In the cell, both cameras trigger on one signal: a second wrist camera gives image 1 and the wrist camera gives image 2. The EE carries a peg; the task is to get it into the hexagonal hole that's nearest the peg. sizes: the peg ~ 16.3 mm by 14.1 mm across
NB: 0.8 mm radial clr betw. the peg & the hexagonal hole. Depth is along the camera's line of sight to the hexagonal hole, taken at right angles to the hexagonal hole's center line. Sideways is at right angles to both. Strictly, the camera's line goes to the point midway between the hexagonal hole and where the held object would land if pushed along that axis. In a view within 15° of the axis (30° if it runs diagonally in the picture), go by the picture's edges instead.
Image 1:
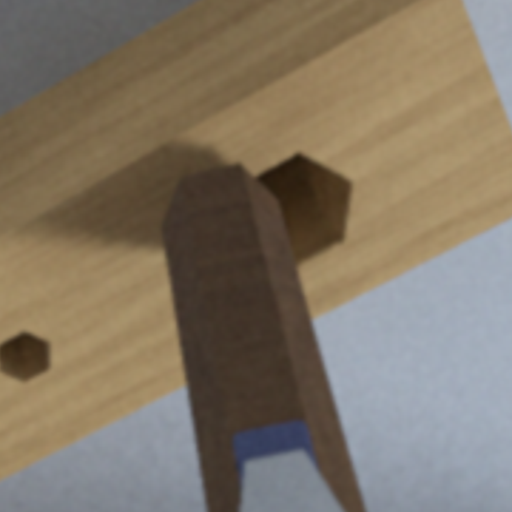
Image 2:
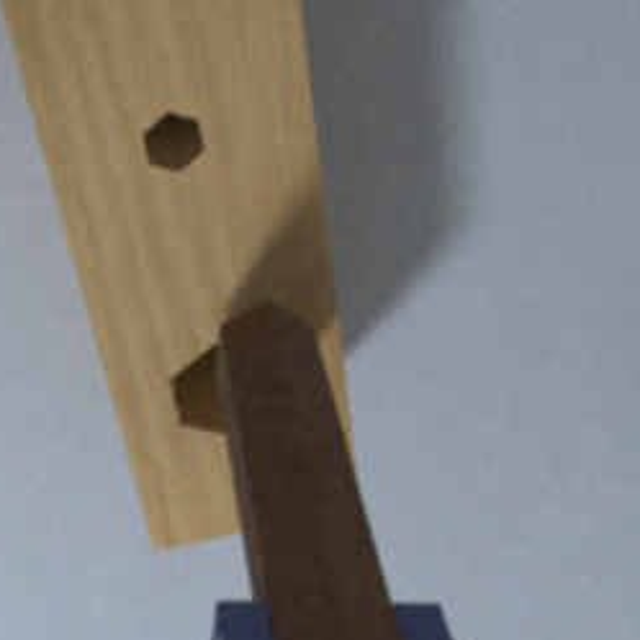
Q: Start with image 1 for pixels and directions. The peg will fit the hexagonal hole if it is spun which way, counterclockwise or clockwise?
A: counterclockwise

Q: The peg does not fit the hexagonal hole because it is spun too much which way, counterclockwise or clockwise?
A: clockwise

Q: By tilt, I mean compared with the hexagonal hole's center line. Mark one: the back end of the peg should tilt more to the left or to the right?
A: right

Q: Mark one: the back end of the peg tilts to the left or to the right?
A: left

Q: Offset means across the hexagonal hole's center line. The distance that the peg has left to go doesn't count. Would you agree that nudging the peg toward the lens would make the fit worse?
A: Yes

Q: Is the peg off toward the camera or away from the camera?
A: toward the camera

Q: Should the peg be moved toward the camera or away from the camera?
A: away from the camera

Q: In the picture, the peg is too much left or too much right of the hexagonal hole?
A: Too much left

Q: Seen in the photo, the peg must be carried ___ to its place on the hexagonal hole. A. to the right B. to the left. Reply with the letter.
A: A
